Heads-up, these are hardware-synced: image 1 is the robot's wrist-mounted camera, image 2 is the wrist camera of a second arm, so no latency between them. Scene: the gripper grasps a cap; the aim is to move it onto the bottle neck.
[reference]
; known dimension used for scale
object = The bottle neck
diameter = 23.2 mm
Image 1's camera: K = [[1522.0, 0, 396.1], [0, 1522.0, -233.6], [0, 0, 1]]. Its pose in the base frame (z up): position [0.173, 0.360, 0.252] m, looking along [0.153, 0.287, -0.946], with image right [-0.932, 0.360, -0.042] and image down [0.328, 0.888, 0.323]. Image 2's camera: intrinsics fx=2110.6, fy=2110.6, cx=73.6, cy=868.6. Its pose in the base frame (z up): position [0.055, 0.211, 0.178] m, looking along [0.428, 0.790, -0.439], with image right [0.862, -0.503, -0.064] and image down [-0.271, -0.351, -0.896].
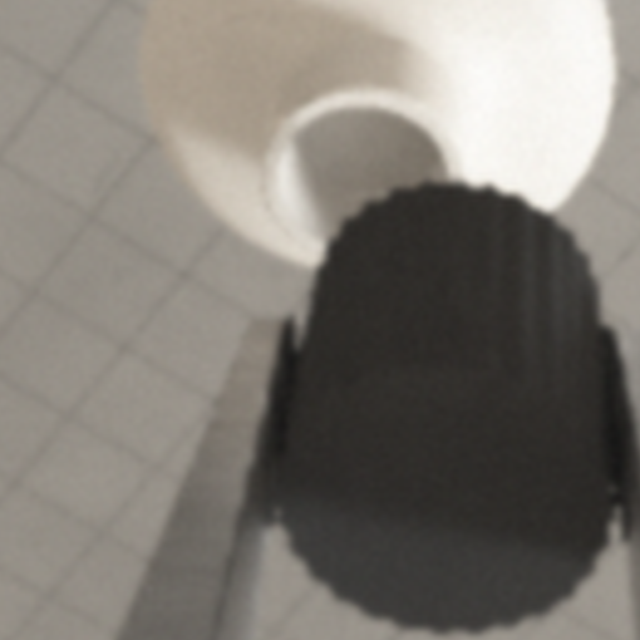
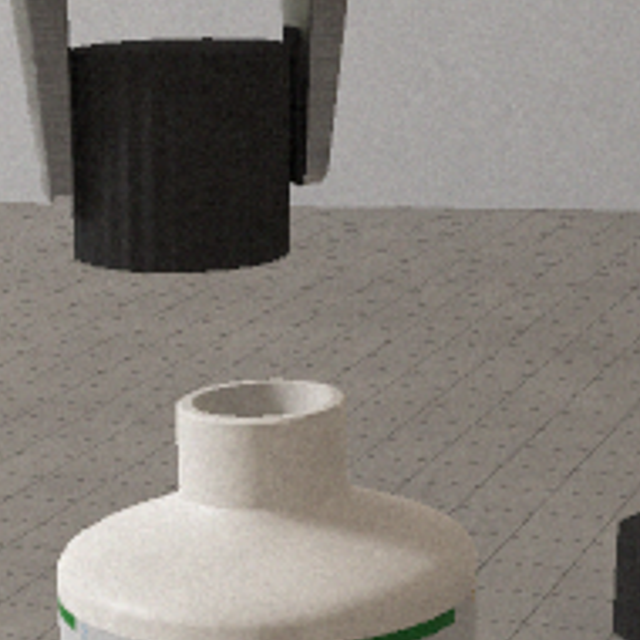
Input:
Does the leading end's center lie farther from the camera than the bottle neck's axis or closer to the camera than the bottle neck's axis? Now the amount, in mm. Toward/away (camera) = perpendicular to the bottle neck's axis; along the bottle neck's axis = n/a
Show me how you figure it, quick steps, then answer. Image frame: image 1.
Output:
Image 1: leading end at [455, 302], bottle neck at [363, 180]
Image 2: leading end at [181, 253], bottle neck at [261, 399]
Let g be the gap along the axis, d the offset away from image 1's camera, and s the offset to the right in image 1
s ≈ 10.2 mm
In image 1 it looks 10.4 mm out along the axis: 0.56 g + 0.83 d - 0.04 s = 10.4
In image 2 it looks 19.1 mm out along the axis: 0.97 g + 0.23 d - 0.04 s = 19.1
Solving: g = 20.3 mm, d = -0.7 mm
Answer: Closer, 0.7 mm
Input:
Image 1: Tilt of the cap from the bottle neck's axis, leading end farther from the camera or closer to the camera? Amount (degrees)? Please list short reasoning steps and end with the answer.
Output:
If it were straight, the cap would be seen about 38° from end-on
It's seen about 38° from end-on
Its back end leans 38 - 38 = 0°
Answer: 0 degrees
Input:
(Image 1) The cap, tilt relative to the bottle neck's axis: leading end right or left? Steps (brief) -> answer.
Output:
Leading end at [455, 302]
20 mm back along its center line: [445, 455]
If it were straight, that would be at [454, 456]
The difference has a component of 8.8 px left
At about 11.76 px/mm, that's 8.8 / 11.76 = 0.7 mm
Its back end leans asin(0.7 / 20) = 2° that way, so its leading end points right
Answer: Right
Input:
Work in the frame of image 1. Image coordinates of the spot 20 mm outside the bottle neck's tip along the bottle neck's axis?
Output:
[351, 298]
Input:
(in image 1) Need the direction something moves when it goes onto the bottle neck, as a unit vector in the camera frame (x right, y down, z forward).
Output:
[0.04, -0.32, 0.95]
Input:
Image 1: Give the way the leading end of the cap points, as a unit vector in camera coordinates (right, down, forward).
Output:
[0.08, -0.32, 0.94]
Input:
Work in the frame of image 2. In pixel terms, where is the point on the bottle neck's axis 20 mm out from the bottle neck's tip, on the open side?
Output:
[257, 248]
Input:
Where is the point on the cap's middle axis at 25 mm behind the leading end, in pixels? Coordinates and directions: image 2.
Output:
[180, 50]
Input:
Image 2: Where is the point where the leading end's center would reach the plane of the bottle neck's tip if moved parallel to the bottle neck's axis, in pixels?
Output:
[187, 407]
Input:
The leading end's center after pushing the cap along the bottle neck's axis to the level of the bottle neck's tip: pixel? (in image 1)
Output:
[456, 181]
